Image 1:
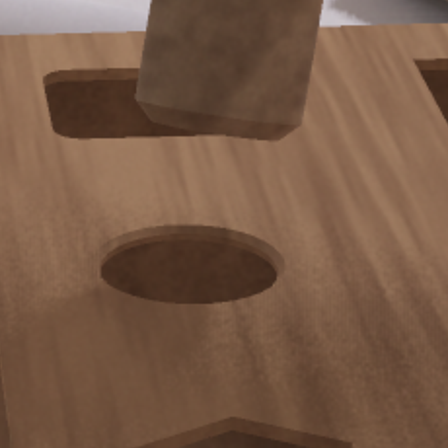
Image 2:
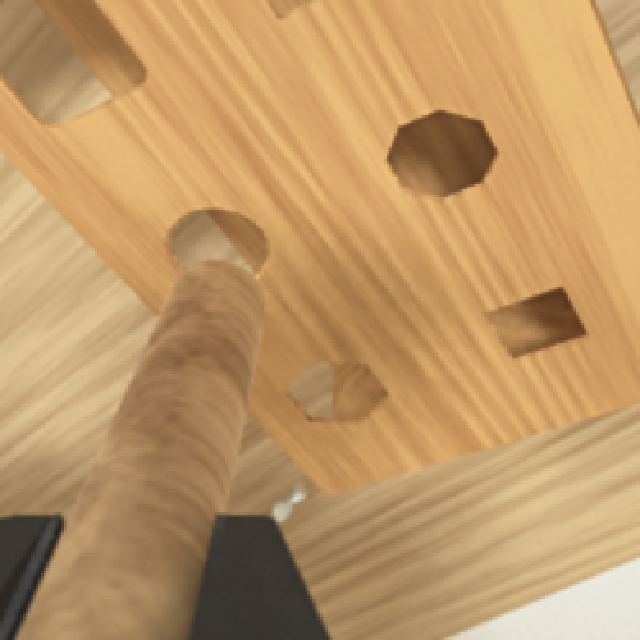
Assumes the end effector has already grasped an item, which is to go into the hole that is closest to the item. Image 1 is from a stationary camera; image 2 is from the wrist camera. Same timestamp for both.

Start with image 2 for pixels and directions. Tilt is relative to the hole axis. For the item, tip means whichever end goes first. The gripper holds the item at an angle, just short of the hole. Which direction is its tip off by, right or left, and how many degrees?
Right, 4 degrees

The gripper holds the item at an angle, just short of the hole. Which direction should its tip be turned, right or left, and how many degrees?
Left, 4 degrees

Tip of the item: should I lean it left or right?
Left.

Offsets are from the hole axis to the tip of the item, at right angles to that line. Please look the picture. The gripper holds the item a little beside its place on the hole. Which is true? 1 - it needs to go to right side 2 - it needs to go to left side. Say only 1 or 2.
2

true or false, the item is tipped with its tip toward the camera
false

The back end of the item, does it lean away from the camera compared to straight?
No

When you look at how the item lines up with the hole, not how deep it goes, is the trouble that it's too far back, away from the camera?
No
